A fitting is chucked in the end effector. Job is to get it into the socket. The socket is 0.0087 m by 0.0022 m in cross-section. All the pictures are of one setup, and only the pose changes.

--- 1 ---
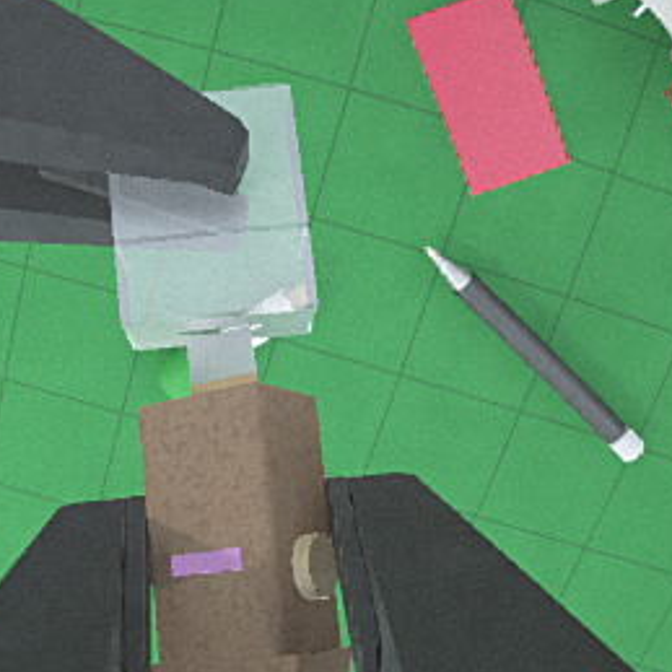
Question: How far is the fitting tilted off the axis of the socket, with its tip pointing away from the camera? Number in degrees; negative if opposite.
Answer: 3
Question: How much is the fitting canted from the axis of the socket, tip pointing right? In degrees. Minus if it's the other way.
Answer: 0

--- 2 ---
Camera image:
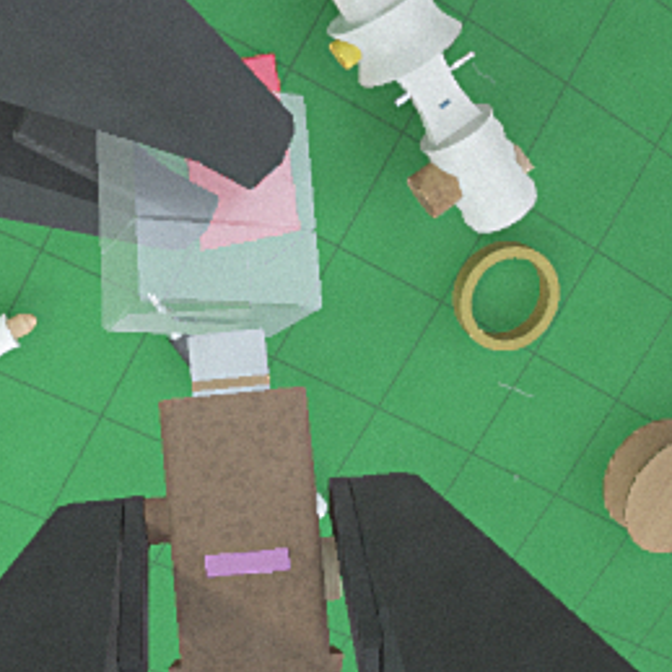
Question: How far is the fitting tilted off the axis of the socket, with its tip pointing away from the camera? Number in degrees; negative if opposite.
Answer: -1
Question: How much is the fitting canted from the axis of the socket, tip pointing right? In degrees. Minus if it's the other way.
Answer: -3

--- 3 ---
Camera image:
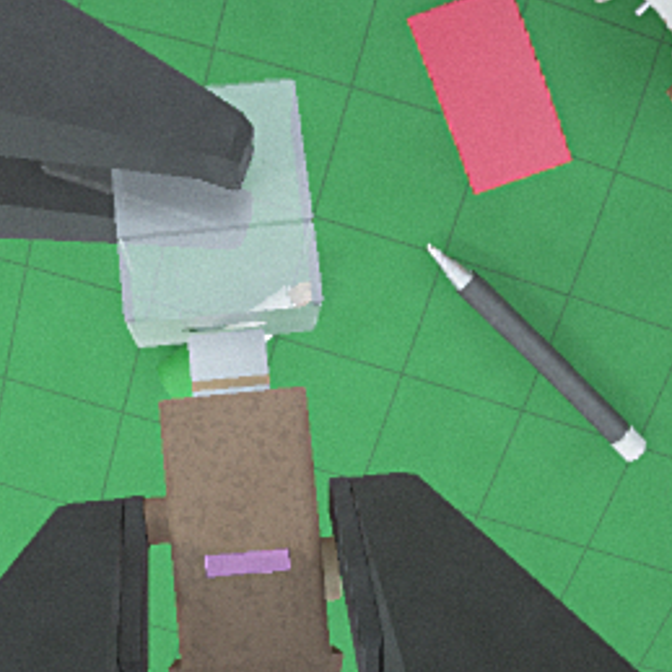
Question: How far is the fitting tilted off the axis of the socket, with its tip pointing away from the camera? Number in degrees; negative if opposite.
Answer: 0
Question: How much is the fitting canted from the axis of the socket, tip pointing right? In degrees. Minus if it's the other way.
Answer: 0

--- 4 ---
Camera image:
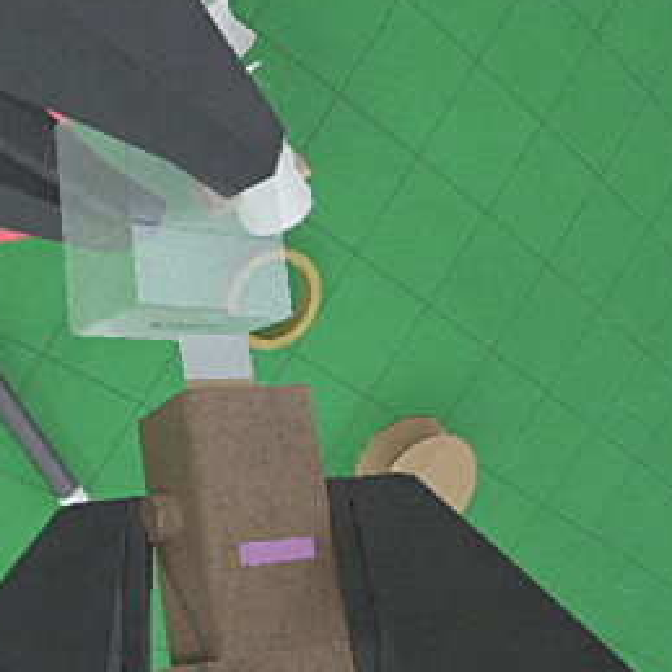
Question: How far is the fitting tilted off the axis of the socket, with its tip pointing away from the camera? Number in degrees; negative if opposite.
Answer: 5
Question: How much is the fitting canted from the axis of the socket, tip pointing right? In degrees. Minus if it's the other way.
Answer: -3

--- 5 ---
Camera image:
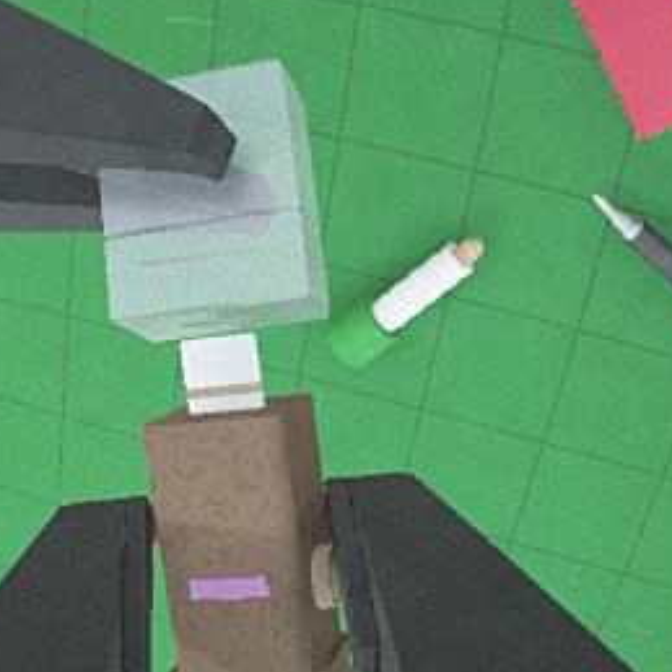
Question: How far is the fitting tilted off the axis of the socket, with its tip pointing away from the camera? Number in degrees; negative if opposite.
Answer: -14
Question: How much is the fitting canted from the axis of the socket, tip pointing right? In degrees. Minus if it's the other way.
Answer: -3

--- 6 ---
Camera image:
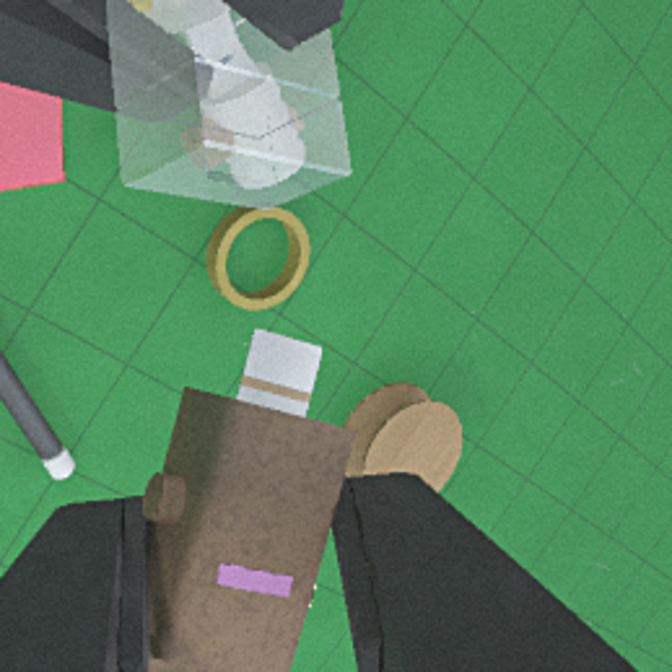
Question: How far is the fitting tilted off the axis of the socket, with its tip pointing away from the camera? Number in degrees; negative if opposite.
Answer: -7
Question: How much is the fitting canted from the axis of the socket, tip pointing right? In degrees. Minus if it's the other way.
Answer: 21

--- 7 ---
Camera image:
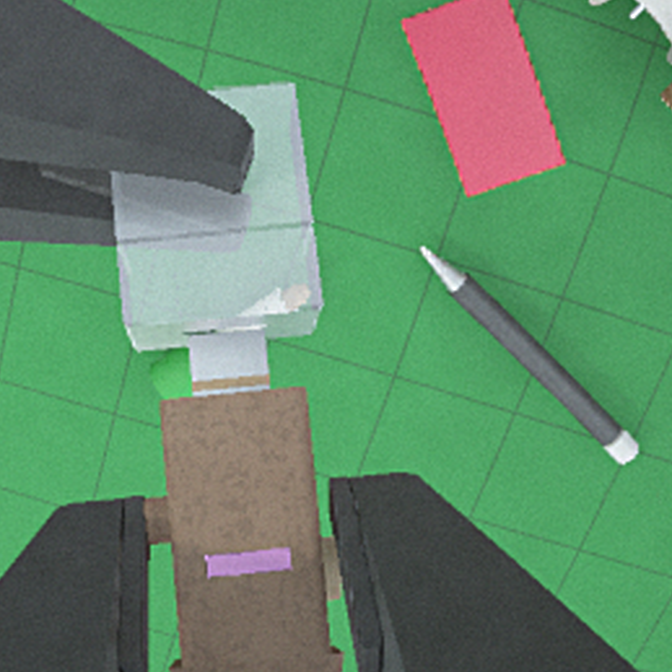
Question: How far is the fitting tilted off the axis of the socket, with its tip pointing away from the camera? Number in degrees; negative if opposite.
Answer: 0
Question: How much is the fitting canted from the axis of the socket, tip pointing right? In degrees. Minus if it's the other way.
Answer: 0

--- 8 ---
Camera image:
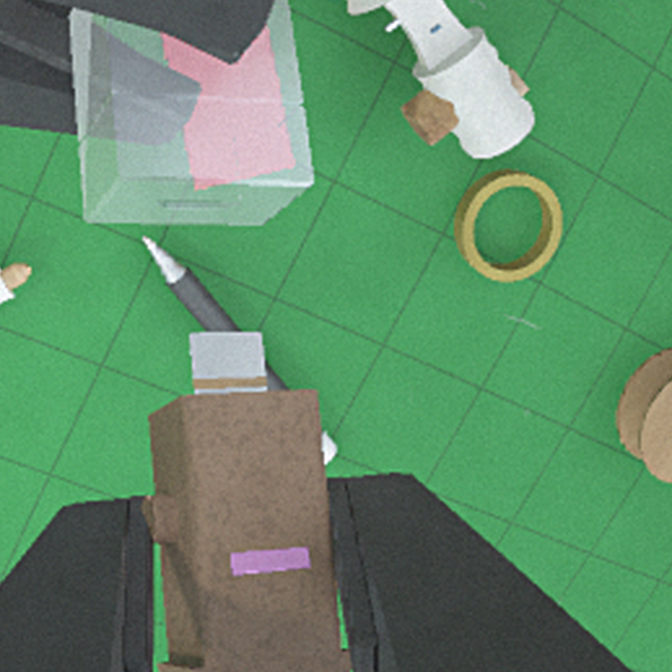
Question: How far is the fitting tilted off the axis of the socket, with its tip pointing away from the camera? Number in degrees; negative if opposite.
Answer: 0
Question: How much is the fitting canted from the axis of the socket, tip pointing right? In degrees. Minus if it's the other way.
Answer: 0
